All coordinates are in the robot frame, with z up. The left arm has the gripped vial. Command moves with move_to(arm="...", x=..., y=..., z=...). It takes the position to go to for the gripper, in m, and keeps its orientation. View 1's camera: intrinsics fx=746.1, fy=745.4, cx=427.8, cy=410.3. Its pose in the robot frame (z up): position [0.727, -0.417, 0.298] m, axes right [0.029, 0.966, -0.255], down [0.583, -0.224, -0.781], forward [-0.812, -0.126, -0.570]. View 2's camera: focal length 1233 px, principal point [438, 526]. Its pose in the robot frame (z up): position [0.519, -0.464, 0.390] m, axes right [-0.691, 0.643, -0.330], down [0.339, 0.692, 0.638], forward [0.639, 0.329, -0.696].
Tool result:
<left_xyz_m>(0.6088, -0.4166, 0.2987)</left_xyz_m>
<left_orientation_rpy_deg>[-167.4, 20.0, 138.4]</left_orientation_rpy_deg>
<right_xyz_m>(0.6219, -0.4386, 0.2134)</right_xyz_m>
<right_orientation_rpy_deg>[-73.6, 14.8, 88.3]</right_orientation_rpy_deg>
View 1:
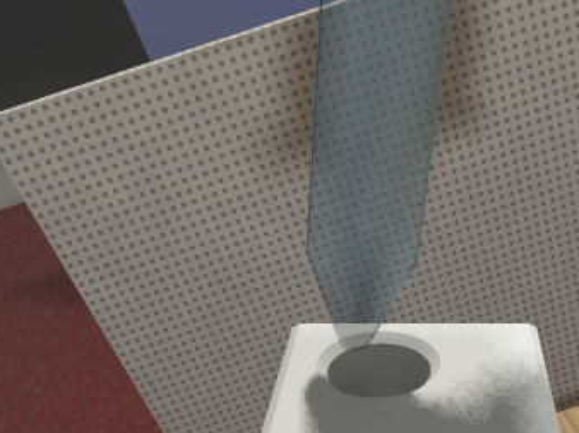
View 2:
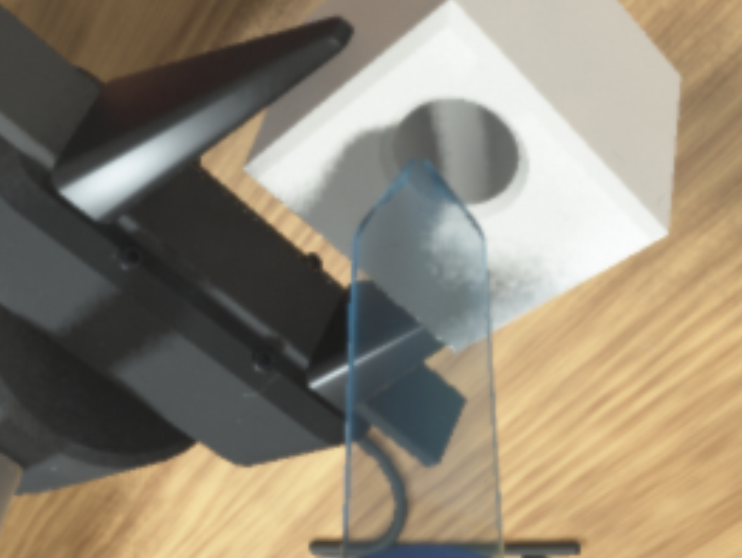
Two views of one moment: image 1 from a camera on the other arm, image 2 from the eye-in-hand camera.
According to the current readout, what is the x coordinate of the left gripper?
0.6088 m

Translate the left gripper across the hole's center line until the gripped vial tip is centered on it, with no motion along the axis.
move_to(arm="left", x=0.6068, y=-0.4126, z=0.2977)
